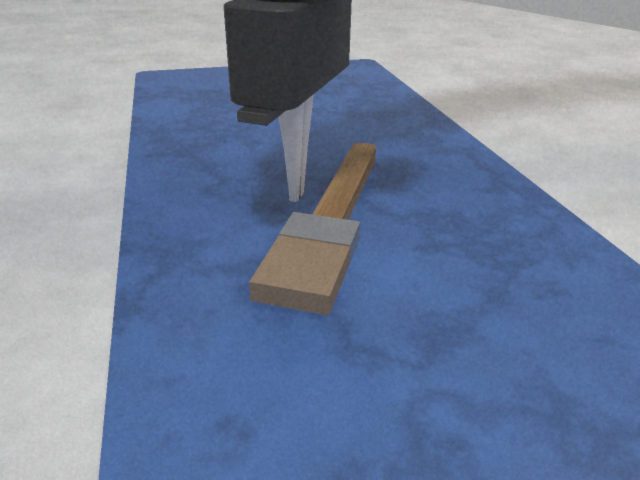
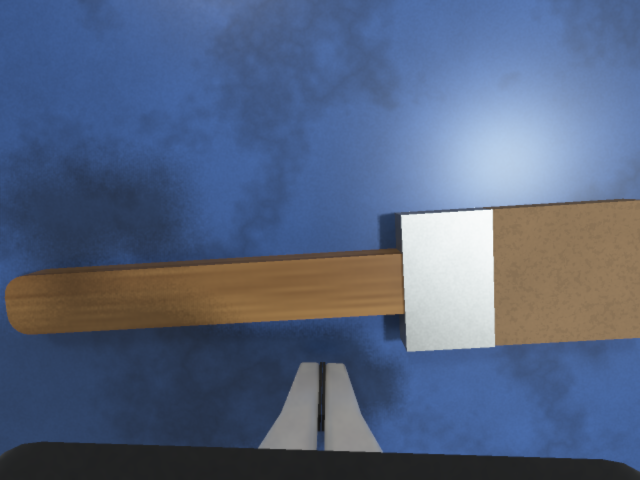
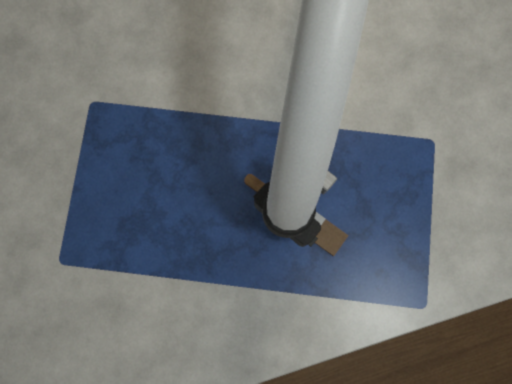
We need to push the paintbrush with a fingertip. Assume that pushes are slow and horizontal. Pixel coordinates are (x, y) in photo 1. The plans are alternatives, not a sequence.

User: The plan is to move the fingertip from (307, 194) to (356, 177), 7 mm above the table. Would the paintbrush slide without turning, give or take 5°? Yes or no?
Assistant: No

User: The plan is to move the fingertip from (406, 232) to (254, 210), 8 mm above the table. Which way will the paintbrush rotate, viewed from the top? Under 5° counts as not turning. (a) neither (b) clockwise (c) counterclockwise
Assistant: b

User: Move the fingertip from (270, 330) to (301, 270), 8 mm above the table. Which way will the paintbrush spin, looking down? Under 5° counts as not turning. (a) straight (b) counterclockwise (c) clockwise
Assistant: a

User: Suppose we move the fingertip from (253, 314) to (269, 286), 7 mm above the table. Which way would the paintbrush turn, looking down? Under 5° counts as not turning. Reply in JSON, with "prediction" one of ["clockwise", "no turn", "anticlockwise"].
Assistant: {"prediction": "no turn"}

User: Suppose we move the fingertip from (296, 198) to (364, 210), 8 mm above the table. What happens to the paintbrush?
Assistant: It slides, and turns clockwise by about 20° (seen from above).

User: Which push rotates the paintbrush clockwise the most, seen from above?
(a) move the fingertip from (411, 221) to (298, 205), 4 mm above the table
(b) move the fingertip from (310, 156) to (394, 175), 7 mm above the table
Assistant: (b)
